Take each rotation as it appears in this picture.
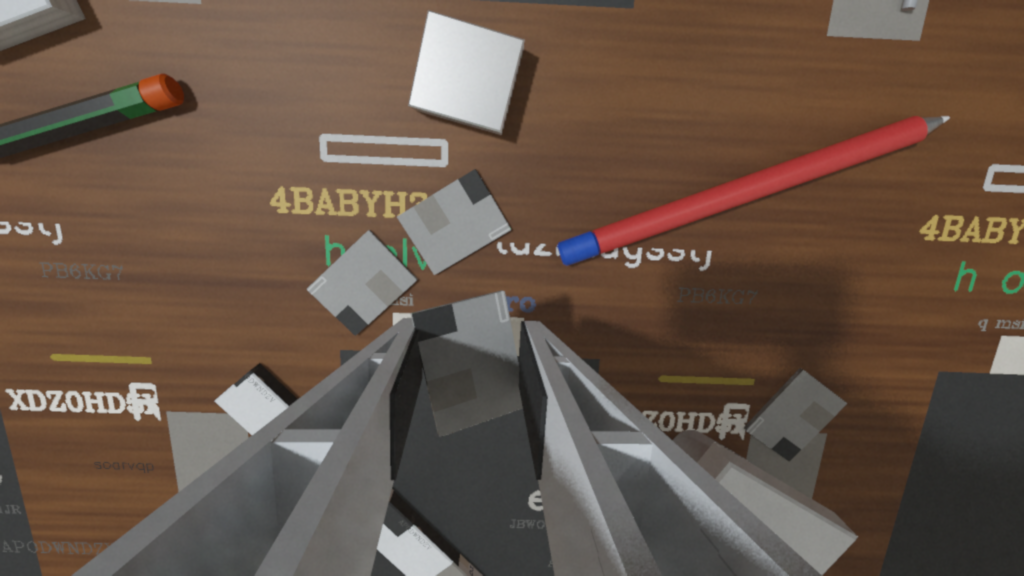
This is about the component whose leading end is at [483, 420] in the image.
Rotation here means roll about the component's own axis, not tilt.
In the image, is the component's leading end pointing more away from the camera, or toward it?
away

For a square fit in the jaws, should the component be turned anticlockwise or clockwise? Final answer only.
clockwise
